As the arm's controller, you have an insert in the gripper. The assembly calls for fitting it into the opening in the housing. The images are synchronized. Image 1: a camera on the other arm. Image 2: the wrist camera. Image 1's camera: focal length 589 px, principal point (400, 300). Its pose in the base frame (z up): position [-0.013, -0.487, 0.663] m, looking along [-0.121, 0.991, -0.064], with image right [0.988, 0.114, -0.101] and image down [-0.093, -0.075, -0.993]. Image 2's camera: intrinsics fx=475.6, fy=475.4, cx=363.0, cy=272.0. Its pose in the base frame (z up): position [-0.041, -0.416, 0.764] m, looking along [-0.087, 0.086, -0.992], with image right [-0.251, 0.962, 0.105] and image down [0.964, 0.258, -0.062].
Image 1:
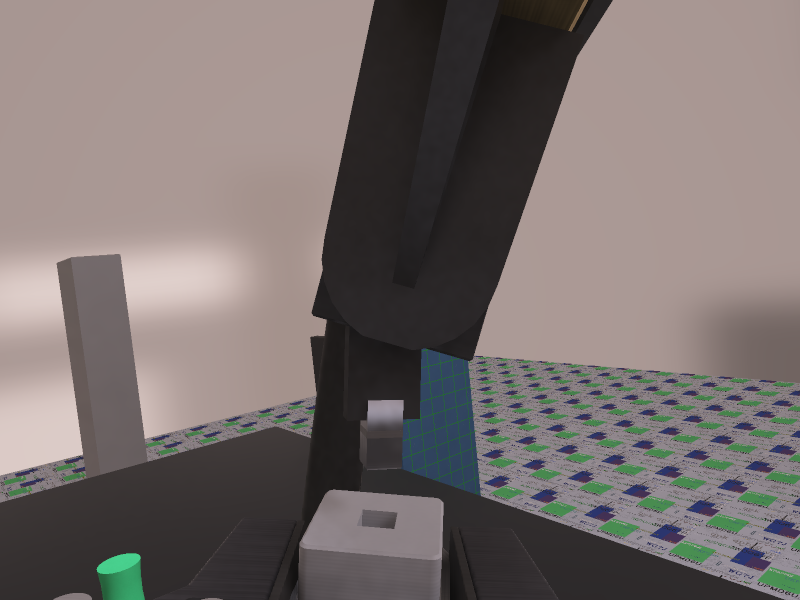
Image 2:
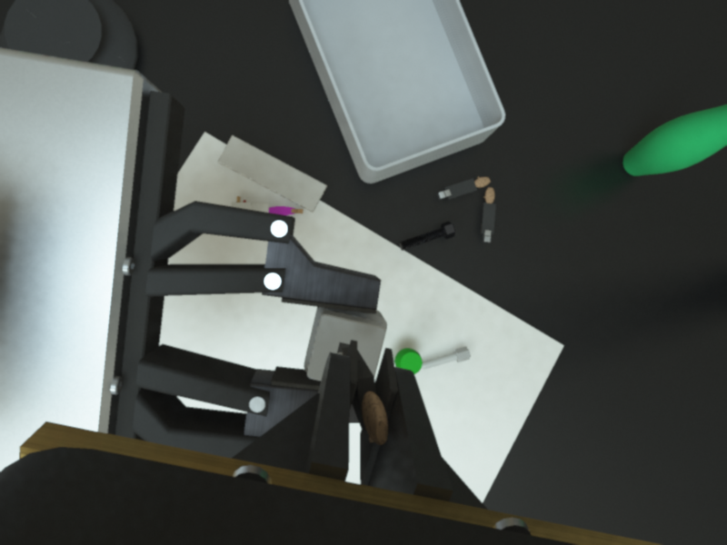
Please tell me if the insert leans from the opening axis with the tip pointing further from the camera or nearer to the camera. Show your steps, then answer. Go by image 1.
If it were straight, the insert would be seen about 70° from end-on
It's seen about 75° from end-on
Its tail end leans 75 - 70 = 5° further from the camera, so its tip points nearer to the camera
Answer: nearer

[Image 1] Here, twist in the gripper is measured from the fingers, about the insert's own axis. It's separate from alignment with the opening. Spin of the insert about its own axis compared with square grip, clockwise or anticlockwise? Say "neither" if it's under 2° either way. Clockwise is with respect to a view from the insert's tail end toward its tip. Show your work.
Across its tip, its midline runs from (362, 465) to (397, 463)
Square in the fingers, that would run from (362, 463) to (397, 465)
So it's rolled about 20° anticlockwise
Answer: anticlockwise

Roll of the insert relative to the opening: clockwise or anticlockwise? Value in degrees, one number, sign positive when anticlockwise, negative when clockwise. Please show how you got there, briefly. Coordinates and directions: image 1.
Across its tip, its midline runs from (362, 465) to (397, 463)
Matched to the opening, that would run from (362, 463) to (397, 465)
So it's rolled about 20° anticlockwise
Answer: +20
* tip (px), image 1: (380, 464)
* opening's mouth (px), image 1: (377, 518)
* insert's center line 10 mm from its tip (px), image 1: (381, 397)
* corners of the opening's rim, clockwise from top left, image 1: (362, 509), (397, 512), (394, 528), (356, 525)
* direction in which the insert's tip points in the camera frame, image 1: [-0.02, 1.00, 0.00]
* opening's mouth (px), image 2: (346, 353)
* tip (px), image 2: (347, 360)
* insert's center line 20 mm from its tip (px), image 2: (358, 382)
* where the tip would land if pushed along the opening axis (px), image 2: (346, 353)
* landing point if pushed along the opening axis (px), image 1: (377, 518)
